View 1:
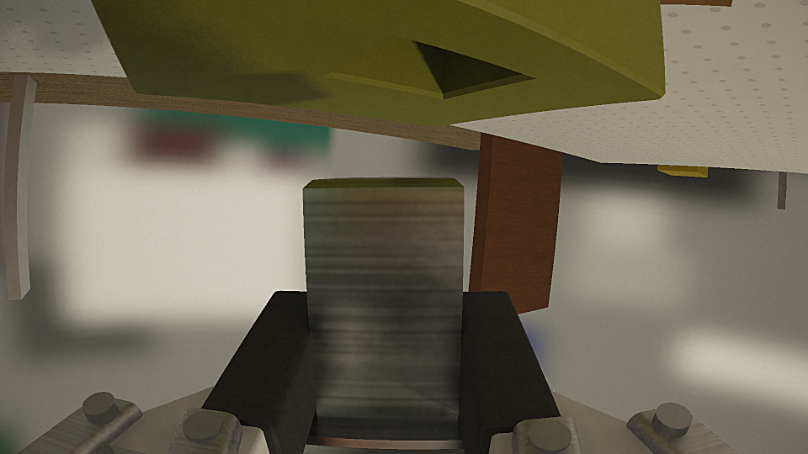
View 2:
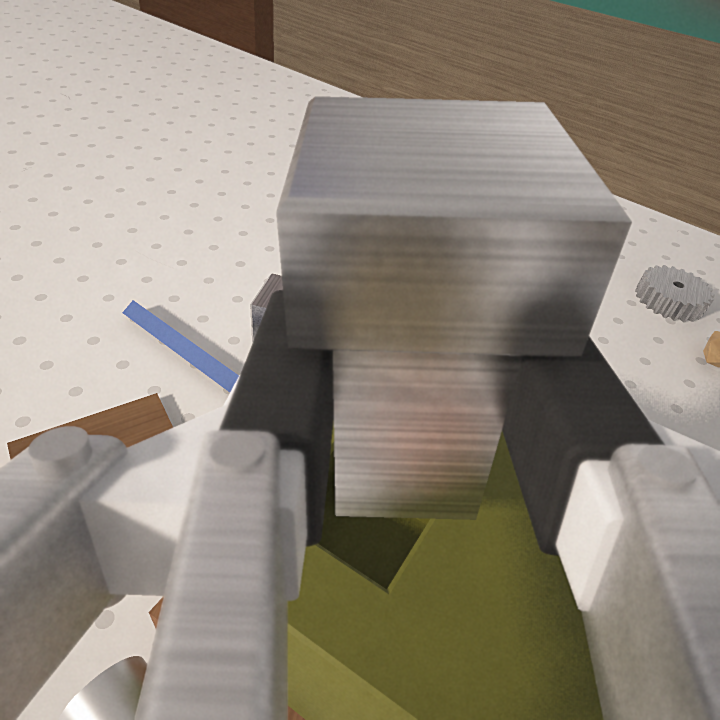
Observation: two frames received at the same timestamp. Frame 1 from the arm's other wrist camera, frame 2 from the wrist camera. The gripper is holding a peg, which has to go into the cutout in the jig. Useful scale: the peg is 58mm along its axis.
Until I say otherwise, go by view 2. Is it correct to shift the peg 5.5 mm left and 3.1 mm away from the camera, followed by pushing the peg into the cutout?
No. Swing the peg's rear end 5° right, pivoting on its leading end. Turn it 31° clockwise, as seen from its rear end. Then make that move, and slide it straight in.
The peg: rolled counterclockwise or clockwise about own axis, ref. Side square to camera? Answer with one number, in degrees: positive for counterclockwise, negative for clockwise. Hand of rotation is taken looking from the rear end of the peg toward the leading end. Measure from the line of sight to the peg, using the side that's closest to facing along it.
7
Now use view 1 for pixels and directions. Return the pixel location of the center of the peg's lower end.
[387, 177]
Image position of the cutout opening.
[423, 74]
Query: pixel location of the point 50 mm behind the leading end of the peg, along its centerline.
[391, 438]
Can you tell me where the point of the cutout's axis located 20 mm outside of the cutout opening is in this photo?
[416, 185]
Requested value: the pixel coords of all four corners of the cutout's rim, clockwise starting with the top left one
[330, 76], [394, 38], [528, 78], [442, 98]
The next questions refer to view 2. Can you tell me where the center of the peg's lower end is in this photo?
[402, 465]
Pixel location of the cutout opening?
[365, 500]
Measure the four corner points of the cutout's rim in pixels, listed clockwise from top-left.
[347, 431], [448, 488], [387, 587], [276, 513]
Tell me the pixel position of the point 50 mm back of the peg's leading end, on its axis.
[432, 205]
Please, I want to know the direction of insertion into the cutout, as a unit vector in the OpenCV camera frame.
[-0.09, 0.71, 0.69]
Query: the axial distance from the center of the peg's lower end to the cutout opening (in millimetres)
19.1 mm
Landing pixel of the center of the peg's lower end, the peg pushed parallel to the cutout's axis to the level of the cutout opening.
[388, 520]
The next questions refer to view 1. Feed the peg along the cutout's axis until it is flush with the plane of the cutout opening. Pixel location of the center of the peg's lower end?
[395, 66]
